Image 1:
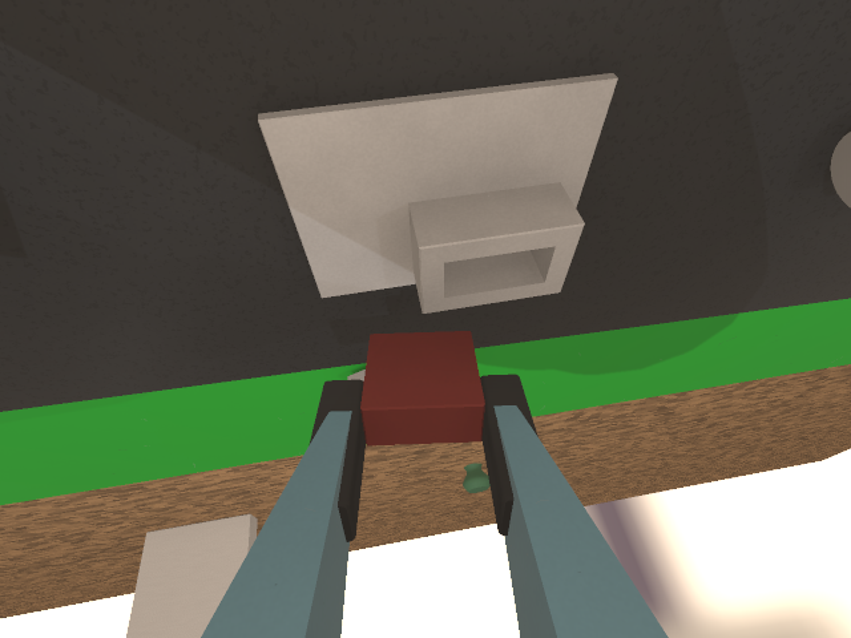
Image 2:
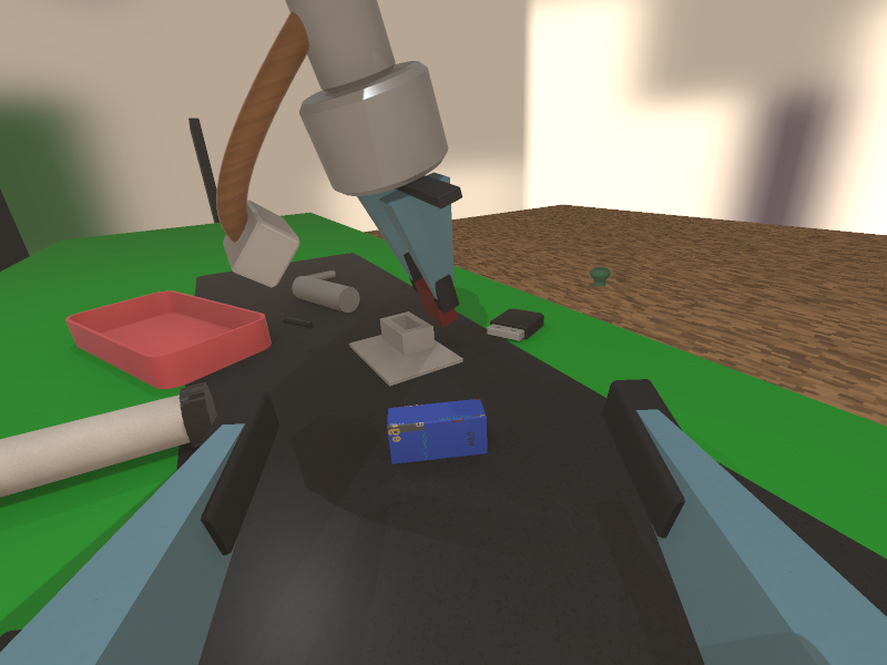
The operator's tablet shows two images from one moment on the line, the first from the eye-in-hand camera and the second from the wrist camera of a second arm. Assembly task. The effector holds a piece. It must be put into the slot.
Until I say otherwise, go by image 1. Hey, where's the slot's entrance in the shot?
(497, 273)
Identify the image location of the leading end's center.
(421, 349)
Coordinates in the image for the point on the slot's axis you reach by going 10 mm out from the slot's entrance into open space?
(508, 302)
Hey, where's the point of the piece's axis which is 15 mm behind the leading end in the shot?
(422, 386)
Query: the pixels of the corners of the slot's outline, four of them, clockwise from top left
(444, 262), (555, 246), (544, 282), (443, 298)
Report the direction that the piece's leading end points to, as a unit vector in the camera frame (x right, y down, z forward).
[-0.03, -0.57, 0.82]
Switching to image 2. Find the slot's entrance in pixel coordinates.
(405, 322)
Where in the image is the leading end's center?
(441, 315)
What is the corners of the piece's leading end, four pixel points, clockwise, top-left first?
(426, 312), (439, 304), (457, 319), (443, 327)
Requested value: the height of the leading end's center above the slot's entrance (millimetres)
7.5
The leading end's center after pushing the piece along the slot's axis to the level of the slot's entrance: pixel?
(442, 324)
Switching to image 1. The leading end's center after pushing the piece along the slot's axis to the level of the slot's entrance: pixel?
(416, 328)
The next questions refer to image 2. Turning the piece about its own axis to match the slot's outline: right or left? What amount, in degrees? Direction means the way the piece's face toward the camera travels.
2 degrees right
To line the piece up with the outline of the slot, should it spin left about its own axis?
no
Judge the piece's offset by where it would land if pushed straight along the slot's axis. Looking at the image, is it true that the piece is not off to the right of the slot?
No
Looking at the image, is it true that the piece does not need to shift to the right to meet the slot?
Yes
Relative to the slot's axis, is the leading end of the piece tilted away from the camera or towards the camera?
away
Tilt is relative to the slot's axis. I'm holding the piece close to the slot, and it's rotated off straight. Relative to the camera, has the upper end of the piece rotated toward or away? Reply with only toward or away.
toward
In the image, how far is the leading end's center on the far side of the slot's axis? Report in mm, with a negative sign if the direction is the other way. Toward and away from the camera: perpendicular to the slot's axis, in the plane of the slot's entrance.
-11.3
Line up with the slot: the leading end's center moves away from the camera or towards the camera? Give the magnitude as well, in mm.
11.3 mm away
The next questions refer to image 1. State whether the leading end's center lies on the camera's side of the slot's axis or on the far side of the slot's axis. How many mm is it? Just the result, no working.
14.9 mm to the far side
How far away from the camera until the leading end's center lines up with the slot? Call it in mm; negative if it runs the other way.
-14.9
